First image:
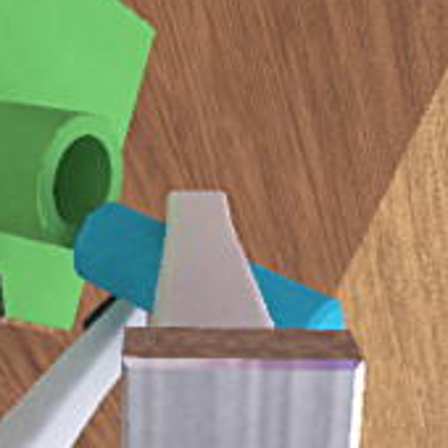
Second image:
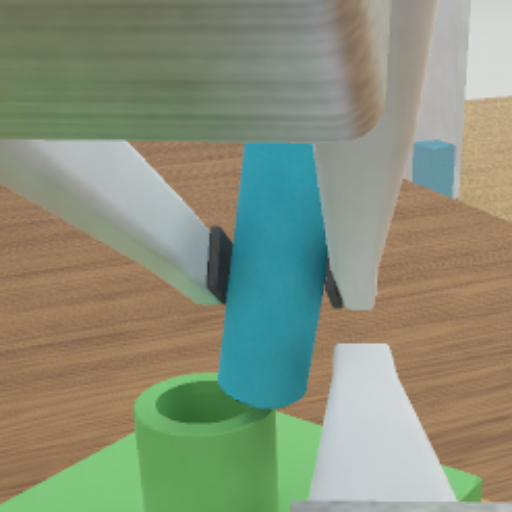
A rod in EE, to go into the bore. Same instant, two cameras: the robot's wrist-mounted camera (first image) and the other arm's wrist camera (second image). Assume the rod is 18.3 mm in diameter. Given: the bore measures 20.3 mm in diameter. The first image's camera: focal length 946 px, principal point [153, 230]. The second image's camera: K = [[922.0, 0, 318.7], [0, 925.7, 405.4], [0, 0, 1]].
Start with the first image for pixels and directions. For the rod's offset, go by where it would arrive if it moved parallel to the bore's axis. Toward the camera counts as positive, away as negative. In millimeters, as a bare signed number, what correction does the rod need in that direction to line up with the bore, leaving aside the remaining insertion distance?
4

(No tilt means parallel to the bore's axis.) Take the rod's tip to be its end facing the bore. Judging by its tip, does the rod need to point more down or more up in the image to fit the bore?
down

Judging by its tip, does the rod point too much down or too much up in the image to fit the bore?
up

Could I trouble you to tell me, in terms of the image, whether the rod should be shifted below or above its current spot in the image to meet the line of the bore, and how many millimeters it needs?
Above, 11 mm

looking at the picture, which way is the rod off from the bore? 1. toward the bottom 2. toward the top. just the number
1
